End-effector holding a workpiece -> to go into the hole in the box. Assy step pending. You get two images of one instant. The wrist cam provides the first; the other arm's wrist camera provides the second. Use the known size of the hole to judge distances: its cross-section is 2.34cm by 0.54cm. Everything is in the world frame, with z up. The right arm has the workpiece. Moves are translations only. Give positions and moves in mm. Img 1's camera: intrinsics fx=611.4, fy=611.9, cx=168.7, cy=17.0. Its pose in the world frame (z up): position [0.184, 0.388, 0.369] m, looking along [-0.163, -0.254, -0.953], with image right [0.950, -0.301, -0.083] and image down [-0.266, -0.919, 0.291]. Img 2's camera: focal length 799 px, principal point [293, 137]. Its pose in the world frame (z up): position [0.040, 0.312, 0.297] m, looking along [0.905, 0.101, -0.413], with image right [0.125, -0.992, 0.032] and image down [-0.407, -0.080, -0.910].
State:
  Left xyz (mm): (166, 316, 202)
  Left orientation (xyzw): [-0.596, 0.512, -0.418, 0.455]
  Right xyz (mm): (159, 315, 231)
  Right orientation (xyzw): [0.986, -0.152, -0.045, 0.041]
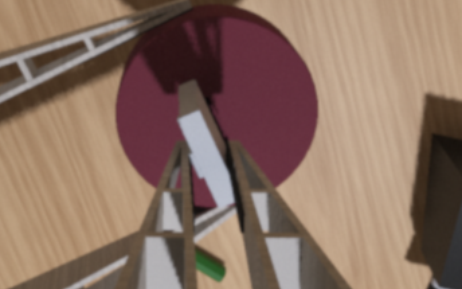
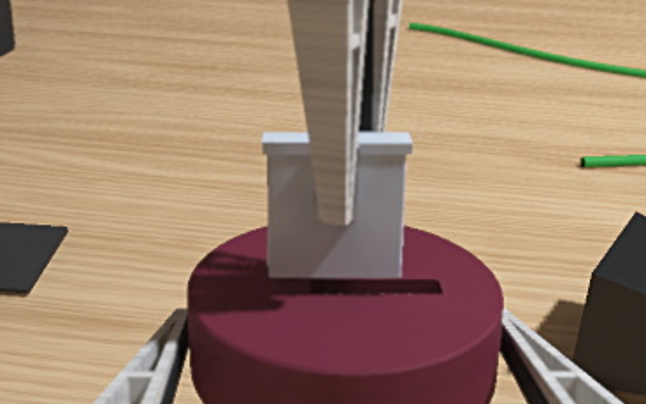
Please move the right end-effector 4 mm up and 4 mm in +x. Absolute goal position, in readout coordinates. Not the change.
(163, 315, 235)
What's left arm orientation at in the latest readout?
[-0.596, 0.512, -0.418, 0.455]
